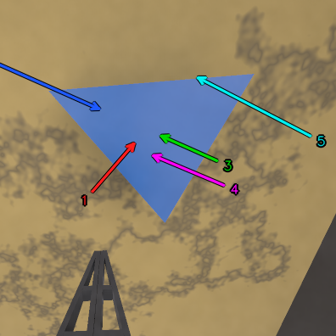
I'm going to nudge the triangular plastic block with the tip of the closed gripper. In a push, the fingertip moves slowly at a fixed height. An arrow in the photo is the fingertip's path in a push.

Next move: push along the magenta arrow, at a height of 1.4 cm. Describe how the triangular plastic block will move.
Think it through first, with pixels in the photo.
The push goes from [223, 185] to [153, 155].
In the photo, it goes mostly left.
The center of mass is at [148, 131].
The push's line passes below the center of mass.
Pushing left, below the center of mass, turns it clockwise.
Answer: It slides, and turns clockwise by about 25° (seen from above).
